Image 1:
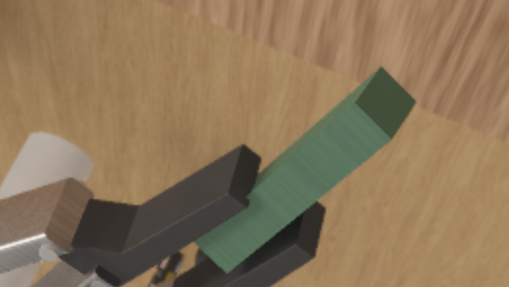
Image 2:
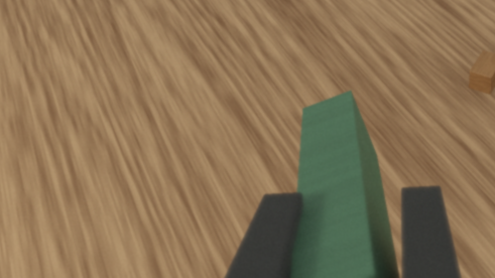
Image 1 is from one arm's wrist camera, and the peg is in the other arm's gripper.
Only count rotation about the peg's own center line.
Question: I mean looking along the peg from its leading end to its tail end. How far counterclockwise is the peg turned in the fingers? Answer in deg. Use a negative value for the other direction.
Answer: -16.2

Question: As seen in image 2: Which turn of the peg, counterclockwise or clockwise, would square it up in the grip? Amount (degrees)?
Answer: 16.2° clockwise

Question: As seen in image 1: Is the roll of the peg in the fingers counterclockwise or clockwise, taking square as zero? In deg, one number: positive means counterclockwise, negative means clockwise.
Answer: -16.2
